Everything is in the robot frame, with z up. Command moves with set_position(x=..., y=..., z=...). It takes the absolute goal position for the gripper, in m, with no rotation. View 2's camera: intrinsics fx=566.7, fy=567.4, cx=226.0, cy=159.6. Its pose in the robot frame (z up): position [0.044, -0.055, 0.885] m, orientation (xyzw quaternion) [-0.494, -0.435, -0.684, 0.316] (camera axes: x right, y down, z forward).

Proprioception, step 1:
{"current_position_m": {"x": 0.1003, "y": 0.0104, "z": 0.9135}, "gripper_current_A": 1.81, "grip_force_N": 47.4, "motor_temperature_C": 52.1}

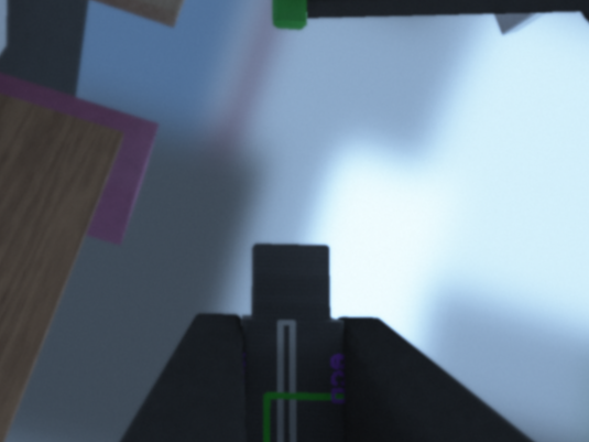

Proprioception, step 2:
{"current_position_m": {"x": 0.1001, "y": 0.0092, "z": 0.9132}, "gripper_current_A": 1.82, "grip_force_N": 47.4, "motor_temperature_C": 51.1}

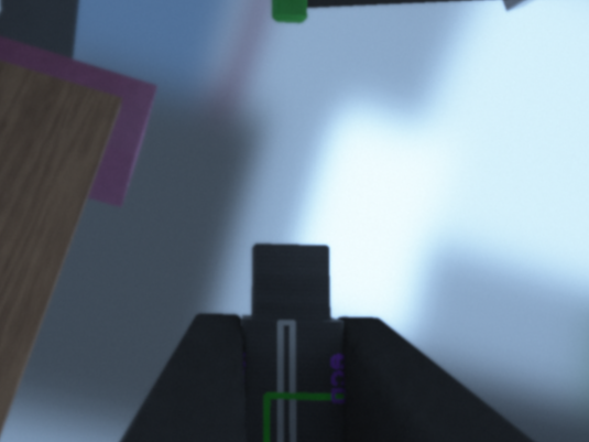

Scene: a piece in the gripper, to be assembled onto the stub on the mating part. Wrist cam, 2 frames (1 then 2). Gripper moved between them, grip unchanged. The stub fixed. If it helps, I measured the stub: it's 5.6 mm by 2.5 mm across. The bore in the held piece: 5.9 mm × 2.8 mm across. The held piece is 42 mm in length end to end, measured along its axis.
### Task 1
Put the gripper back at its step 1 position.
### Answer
set_position(x=0.1003, y=0.0104, z=0.9135)
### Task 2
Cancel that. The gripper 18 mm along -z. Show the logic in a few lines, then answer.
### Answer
Now at {"x": 0.1001, "y": 0.0092, "z": 0.9132}
Move by {"x": 0.0000, "y": 0.0000, "z": -0.0180}
x: 0.1001 + 0.0000 = 0.1001
y: 0.0092 + 0.0000 = 0.0092
z: 0.9132 - 0.0180 = 0.8952
Final answer: set_position(x=0.1001, y=0.0092, z=0.8952)
